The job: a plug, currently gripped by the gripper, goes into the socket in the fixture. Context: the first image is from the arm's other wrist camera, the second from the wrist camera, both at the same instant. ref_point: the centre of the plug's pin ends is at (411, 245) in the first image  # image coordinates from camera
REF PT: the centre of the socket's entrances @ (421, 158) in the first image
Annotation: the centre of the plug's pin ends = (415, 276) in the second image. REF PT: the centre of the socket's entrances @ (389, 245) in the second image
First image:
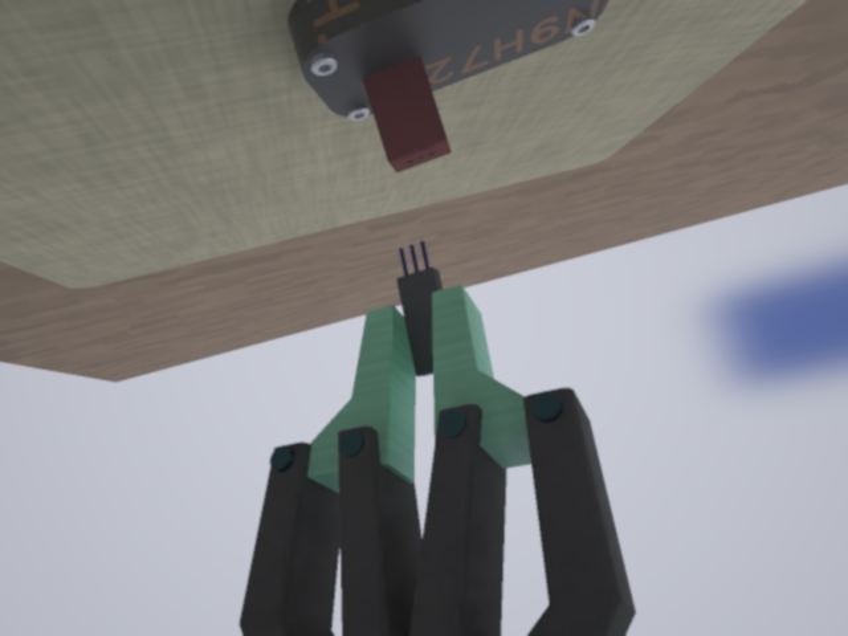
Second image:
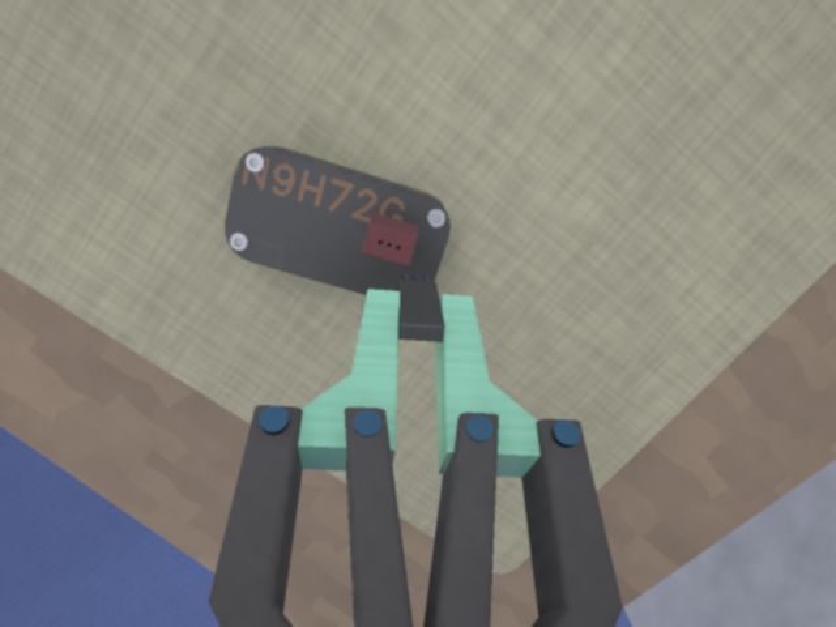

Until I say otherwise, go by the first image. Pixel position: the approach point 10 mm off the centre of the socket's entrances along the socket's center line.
(434, 200)
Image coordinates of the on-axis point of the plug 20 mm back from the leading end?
(430, 334)
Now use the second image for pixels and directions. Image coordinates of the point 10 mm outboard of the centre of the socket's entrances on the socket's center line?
(387, 253)
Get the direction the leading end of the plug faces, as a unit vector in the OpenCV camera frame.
[-0.05, -0.45, 0.89]
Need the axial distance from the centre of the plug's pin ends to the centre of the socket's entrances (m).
0.018 m
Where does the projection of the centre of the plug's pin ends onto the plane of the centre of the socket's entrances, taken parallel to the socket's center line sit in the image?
(414, 259)
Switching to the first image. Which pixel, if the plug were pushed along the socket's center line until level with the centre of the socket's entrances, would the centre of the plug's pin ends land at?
(387, 167)
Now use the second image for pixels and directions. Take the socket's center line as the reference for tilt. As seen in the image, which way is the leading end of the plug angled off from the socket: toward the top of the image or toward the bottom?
top
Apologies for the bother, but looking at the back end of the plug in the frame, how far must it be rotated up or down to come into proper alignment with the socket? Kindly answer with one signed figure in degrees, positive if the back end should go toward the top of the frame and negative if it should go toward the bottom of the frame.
+8°
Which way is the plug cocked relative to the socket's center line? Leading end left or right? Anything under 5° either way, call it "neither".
neither
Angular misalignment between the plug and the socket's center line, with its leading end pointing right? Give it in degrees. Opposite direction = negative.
-2
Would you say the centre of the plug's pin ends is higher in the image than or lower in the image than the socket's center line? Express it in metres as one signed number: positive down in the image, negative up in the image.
0.004
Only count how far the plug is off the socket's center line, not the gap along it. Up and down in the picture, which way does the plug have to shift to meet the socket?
Up
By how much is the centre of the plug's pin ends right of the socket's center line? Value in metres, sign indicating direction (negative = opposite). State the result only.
0.007
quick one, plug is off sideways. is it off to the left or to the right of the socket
to the right
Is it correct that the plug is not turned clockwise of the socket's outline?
Yes
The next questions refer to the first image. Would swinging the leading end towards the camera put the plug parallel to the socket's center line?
Yes
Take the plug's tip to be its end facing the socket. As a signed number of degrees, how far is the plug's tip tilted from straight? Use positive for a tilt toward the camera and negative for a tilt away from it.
-7°
